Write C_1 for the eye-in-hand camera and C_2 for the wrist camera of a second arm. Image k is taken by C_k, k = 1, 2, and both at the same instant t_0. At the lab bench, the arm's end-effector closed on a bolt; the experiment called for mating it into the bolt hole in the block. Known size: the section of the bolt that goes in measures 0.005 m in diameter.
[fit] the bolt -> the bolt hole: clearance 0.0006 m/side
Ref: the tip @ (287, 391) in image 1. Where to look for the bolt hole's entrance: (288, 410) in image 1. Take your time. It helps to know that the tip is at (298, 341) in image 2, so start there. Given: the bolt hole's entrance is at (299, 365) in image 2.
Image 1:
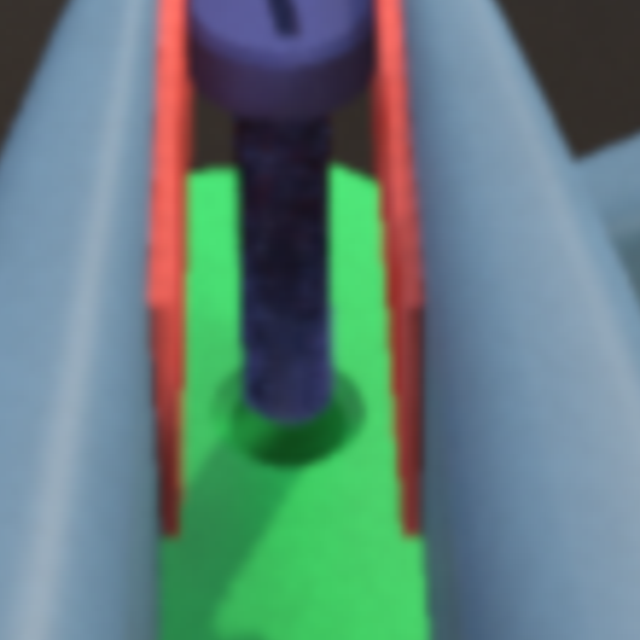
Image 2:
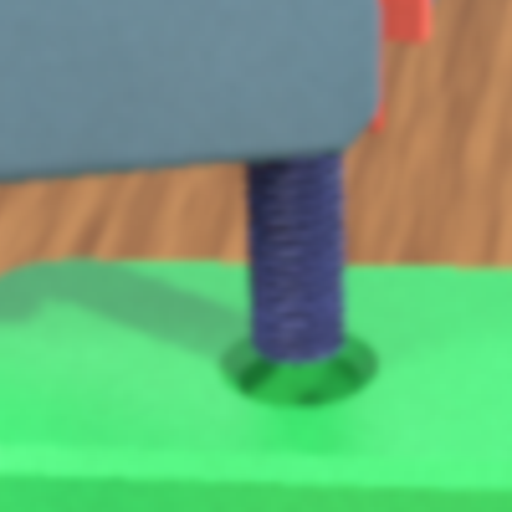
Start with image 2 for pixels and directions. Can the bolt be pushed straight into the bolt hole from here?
Yes. It's lined up and straight, so guide it straight in.

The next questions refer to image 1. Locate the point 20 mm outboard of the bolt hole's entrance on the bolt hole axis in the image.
(281, 108)

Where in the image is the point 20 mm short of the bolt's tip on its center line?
(281, 86)

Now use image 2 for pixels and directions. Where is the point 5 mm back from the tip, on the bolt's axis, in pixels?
(296, 254)

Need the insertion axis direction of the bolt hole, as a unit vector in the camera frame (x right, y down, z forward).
[0.04, 0.86, 0.50]

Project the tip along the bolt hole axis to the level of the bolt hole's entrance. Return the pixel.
(299, 365)

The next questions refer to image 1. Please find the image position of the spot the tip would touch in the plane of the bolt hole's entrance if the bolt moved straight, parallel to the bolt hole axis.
(288, 410)
